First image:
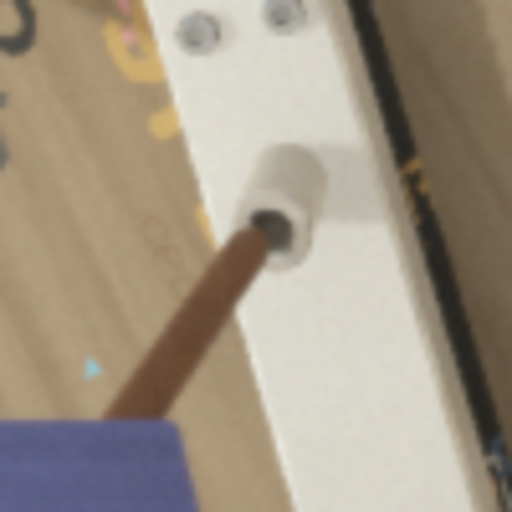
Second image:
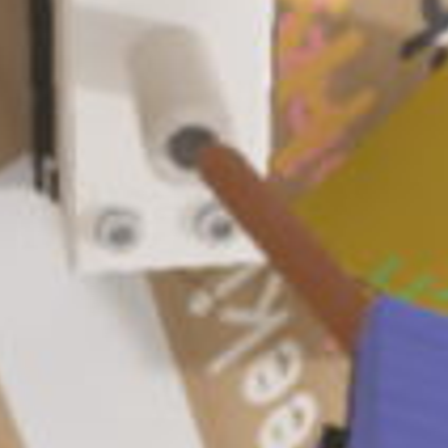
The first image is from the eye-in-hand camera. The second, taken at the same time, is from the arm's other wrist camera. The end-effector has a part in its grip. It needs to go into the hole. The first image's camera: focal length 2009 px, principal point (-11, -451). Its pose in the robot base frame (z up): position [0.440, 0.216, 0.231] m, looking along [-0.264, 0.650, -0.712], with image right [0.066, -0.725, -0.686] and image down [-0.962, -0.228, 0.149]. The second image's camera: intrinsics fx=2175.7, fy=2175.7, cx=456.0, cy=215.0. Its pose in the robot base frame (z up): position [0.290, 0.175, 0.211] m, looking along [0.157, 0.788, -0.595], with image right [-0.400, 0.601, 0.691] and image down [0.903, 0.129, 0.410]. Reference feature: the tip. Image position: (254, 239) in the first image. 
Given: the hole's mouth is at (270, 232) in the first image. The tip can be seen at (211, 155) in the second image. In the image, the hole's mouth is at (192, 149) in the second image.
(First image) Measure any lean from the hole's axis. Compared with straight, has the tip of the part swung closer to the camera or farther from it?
closer

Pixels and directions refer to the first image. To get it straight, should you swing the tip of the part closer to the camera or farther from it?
farther

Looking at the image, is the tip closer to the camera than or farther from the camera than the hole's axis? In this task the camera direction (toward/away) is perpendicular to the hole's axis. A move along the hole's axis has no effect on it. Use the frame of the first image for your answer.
farther

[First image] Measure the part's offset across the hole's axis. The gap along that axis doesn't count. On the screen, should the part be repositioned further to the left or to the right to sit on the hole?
It should be repositioned further to the right.

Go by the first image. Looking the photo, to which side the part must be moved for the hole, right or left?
Right

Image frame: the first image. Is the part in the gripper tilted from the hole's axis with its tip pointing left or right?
right

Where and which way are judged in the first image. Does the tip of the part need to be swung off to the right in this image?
No.
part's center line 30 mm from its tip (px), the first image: (149, 394)
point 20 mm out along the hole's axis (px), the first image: (245, 306)
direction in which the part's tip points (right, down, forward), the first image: [0.42, -0.13, 0.90]
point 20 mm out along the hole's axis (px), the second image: (225, 272)
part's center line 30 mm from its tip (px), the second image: (348, 314)
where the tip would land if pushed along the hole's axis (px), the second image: (209, 149)
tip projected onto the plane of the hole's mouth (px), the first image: (256, 235)

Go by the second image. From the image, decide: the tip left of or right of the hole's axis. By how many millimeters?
right, 1.5 mm

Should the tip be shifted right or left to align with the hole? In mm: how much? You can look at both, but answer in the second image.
left, 1.5 mm
